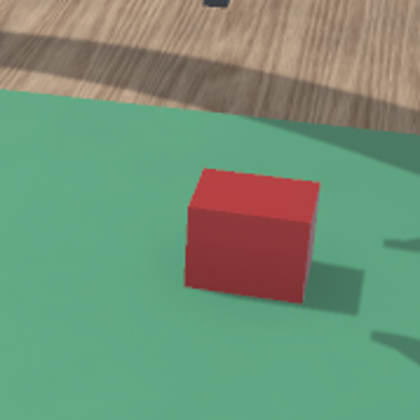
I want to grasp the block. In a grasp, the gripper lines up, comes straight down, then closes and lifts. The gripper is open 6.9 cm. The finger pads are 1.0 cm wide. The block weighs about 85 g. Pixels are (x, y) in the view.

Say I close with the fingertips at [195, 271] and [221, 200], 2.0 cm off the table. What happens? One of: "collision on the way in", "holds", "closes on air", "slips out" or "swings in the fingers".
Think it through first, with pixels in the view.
Way in: clear.
The fingers overlap it by 2.3 cm from their tips.
Width at the pads: 3.9 cm
Once gripped, the pads press on it head-on.
Weight: about 85 g
Center of mass: [252, 234], 2.0 cm horizontally from the middle of where it's gripped
The pads can hold that.
Answer: holds
